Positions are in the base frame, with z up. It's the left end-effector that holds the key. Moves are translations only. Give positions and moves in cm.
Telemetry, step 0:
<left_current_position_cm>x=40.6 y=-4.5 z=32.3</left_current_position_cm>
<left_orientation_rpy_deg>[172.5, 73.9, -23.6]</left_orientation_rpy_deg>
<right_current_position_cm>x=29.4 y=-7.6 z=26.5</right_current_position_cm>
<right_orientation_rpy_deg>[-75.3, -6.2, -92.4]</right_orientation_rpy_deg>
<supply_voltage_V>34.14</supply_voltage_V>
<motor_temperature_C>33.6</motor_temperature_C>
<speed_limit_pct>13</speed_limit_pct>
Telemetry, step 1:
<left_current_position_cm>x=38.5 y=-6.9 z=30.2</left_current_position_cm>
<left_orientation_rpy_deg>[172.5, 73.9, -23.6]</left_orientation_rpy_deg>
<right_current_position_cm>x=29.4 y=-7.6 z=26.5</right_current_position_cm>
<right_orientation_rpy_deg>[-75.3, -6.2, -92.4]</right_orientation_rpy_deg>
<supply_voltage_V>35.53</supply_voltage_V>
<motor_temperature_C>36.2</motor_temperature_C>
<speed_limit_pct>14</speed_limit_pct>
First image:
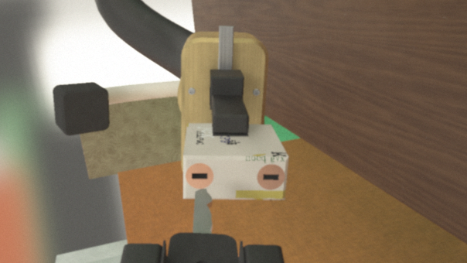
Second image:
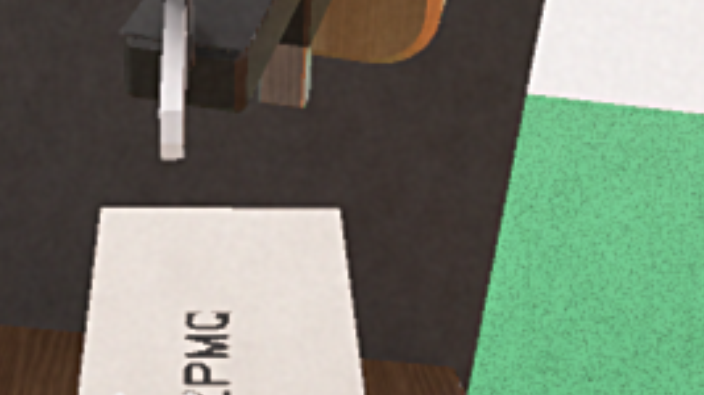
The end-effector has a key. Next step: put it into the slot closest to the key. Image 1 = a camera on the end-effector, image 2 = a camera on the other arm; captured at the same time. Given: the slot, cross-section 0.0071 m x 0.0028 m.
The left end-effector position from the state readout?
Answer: x=38.5 y=-6.9 z=30.2
